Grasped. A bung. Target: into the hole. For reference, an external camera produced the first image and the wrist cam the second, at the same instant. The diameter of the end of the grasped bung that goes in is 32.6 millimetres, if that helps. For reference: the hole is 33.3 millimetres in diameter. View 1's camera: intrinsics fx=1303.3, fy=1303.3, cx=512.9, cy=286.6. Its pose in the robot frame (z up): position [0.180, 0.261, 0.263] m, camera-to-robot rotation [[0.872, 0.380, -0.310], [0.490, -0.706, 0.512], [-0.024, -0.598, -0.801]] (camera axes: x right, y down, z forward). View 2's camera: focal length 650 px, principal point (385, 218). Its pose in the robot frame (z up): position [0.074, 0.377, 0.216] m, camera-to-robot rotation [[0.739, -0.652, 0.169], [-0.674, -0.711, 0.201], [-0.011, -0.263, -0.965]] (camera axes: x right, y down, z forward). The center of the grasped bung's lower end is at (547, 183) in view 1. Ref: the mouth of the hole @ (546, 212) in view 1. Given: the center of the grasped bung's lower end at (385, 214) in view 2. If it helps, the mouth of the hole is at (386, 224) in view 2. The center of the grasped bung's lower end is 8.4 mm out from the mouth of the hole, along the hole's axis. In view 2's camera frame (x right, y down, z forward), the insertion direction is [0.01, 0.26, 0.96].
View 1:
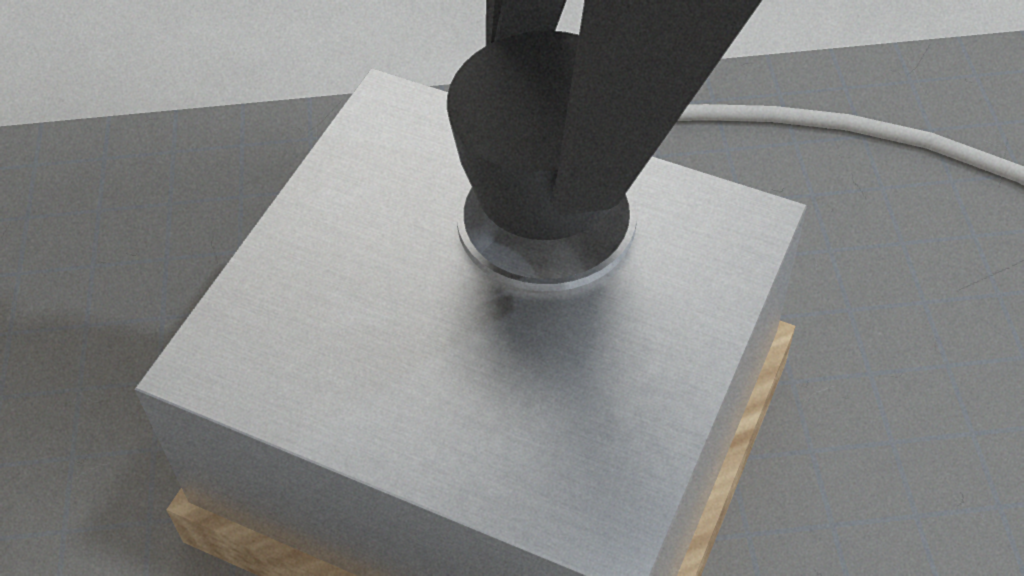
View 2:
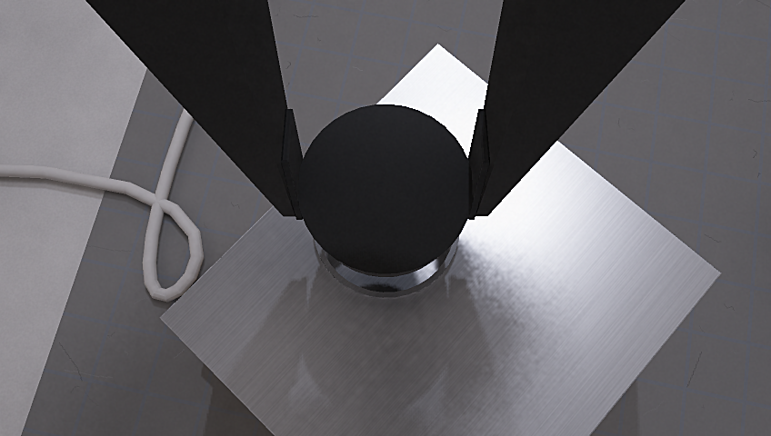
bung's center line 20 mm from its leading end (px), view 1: (543, 113)
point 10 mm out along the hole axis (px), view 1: (546, 179)
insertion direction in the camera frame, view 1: [0.02, 0.60, 0.80]
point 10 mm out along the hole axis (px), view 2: (386, 213)
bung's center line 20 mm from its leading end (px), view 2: (385, 191)
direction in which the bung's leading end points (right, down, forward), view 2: [0.00, 0.22, 0.98]
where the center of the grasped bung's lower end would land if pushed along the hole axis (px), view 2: (385, 223)
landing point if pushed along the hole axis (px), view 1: (547, 211)

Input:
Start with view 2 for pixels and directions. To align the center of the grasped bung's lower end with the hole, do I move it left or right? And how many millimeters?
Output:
0 mm

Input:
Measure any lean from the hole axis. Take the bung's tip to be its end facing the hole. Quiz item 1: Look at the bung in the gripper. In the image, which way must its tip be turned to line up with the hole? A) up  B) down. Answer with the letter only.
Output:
B

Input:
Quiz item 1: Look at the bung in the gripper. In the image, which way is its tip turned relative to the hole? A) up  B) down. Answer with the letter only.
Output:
A

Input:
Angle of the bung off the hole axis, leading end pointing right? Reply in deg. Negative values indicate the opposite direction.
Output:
-1

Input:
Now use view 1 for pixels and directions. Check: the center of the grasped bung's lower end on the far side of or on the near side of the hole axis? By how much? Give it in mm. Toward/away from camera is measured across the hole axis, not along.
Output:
0 mm
